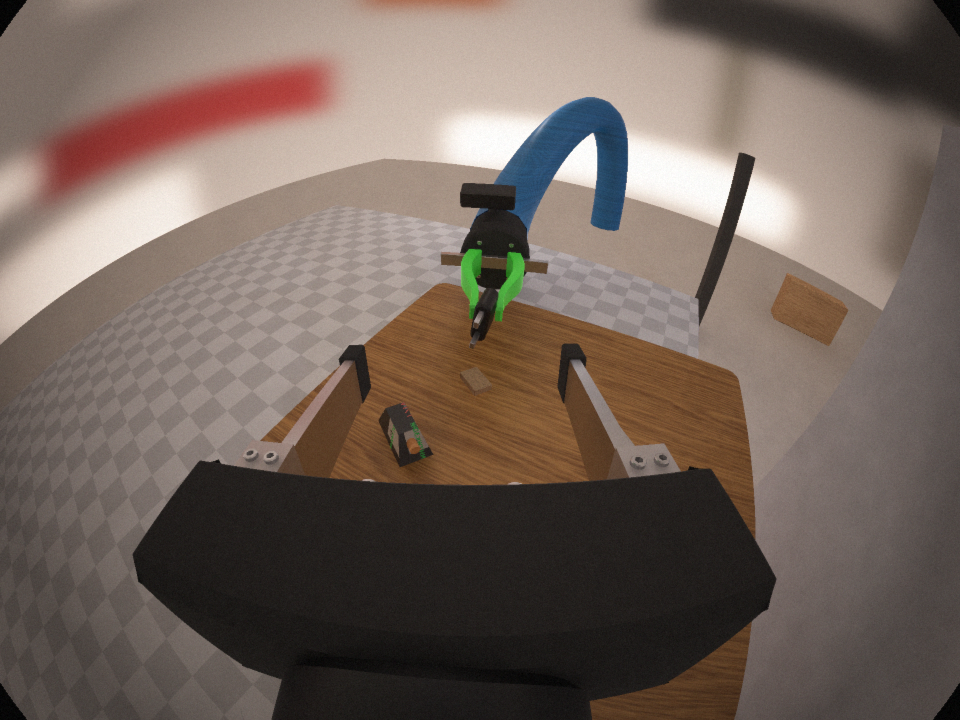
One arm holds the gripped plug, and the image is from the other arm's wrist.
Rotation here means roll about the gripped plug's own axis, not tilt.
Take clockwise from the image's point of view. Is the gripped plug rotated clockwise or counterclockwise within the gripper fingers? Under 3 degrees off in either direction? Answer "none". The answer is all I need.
clockwise

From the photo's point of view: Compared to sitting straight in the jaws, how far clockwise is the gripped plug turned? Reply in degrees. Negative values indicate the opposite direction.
7.3

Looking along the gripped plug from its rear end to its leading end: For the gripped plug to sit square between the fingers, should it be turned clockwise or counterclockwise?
clockwise

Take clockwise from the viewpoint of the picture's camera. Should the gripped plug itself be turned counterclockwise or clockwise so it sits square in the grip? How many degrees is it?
7.3 degrees counterclockwise
